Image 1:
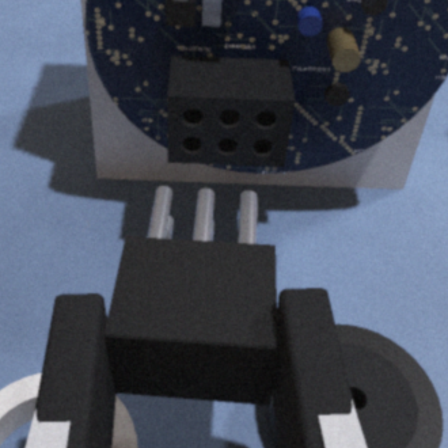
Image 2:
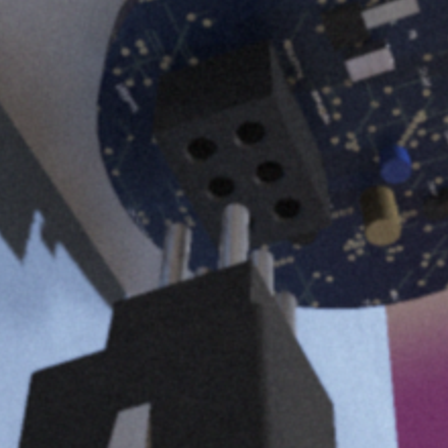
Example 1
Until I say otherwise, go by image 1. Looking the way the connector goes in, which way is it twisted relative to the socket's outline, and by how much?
Counterclockwise, 2°
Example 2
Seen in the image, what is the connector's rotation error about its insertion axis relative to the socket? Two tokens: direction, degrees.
anticlockwise 2
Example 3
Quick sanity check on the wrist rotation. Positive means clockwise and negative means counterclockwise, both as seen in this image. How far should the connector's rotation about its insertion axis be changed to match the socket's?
2°
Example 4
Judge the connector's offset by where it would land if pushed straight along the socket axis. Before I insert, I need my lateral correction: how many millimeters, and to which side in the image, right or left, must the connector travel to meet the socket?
5 mm, right
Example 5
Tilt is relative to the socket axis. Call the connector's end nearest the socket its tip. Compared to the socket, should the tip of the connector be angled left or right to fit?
Left.
